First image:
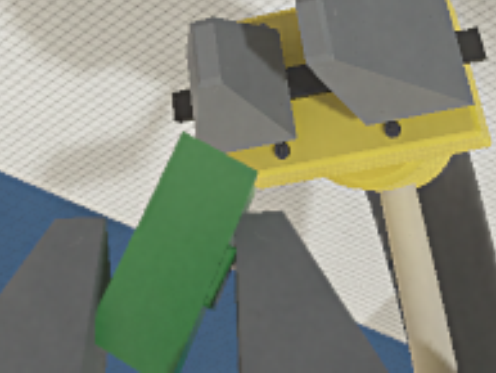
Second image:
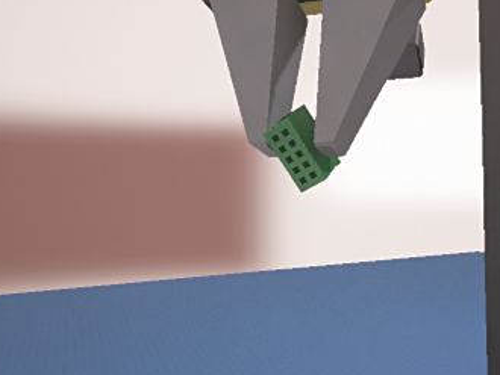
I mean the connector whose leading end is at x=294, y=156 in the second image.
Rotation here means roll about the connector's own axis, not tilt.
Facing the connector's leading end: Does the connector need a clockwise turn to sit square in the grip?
Yes
